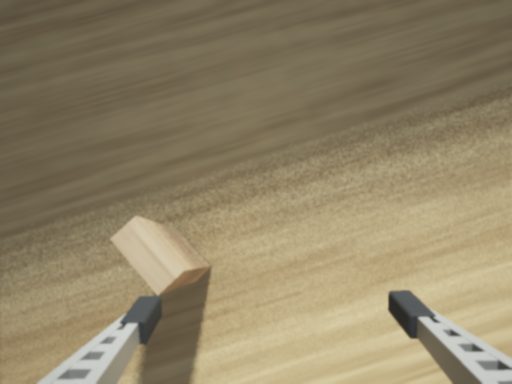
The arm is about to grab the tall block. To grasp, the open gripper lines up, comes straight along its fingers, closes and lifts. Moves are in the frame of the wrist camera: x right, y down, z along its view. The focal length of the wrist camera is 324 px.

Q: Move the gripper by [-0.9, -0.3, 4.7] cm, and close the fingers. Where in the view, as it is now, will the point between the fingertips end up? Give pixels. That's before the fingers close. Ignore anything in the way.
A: [250, 264]

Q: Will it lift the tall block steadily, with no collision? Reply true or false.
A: false
